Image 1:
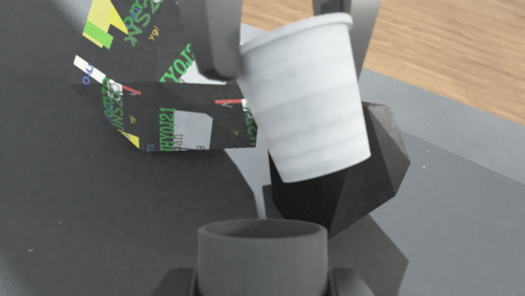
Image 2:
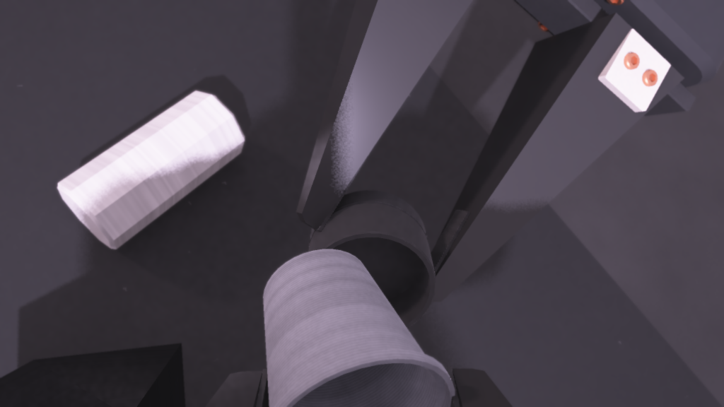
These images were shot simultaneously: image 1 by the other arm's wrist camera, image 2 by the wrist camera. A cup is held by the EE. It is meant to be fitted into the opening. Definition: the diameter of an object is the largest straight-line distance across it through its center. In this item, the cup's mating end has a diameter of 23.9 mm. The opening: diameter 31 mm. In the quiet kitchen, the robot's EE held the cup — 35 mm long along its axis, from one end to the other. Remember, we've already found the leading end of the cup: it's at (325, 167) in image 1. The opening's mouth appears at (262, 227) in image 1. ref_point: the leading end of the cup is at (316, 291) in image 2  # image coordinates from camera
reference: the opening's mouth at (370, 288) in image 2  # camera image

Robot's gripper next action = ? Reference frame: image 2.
Swing the cup's rear end 16.8° left and 7.5° closer to the camera, pivoting on its leading end. Shift the cup 12.7 mm right and 11.0 mm farther from the camera. Then push it straight in.
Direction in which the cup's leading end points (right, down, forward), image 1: [0.31, 0.95, 0.03]
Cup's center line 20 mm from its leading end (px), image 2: (341, 361)
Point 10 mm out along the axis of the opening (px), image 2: (371, 313)
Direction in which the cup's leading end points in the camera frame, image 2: [-0.30, -0.56, 0.77]
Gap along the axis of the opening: 16.0 mm
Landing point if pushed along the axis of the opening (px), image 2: (320, 251)
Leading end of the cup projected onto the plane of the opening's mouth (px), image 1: (326, 228)
